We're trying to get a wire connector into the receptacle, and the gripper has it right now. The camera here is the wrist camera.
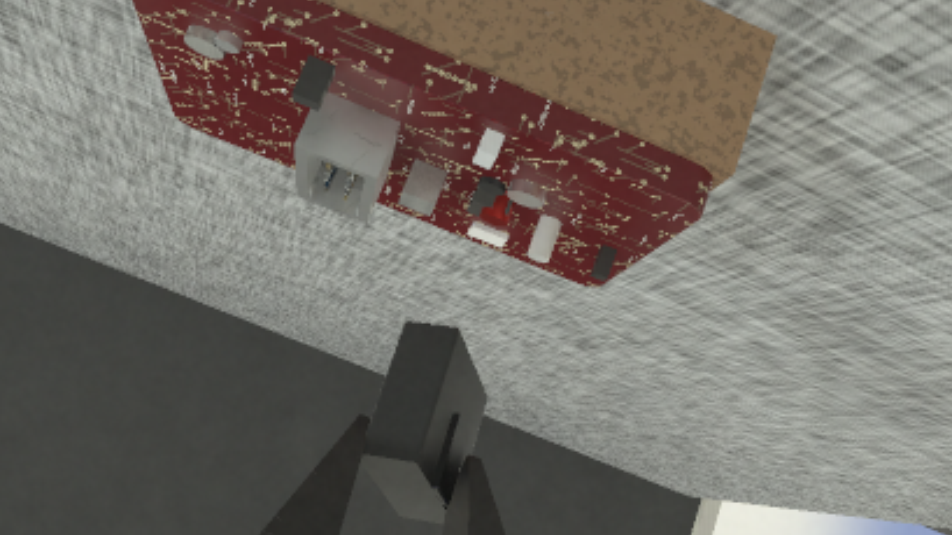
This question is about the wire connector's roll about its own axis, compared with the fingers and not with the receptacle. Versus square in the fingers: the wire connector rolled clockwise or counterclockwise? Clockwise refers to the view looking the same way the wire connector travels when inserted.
counterclockwise
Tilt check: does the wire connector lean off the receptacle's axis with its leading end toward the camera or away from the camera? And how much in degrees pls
away, 16.8 degrees
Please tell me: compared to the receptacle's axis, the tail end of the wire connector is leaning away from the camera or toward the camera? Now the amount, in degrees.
toward, 16.8 degrees
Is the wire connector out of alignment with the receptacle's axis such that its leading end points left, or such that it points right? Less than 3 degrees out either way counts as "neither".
neither
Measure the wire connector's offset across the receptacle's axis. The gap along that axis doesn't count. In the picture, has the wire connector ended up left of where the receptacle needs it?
No
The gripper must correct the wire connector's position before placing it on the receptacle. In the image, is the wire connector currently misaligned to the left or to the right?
To the right
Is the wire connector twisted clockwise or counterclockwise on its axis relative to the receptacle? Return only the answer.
counterclockwise
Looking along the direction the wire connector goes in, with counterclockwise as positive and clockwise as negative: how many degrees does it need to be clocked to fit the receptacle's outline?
-27.0°
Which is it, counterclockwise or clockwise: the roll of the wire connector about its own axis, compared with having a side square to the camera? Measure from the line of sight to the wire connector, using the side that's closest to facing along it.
counterclockwise
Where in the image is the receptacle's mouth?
[333, 187]
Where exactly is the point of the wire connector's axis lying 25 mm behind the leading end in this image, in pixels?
[410, 480]
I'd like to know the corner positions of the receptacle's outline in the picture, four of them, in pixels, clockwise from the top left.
[306, 154], [364, 177], [357, 217], [306, 197]
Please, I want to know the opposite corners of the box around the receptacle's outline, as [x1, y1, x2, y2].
[306, 154, 364, 217]
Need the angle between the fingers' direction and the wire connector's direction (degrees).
45.3 degrees
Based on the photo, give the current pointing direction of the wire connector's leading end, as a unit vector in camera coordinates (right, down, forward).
[0.22, -0.82, 0.52]
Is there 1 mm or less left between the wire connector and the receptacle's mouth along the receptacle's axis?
no
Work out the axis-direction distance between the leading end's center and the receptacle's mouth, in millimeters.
24.2 mm
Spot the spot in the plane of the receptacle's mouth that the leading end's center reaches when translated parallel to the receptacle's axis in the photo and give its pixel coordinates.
[490, 249]
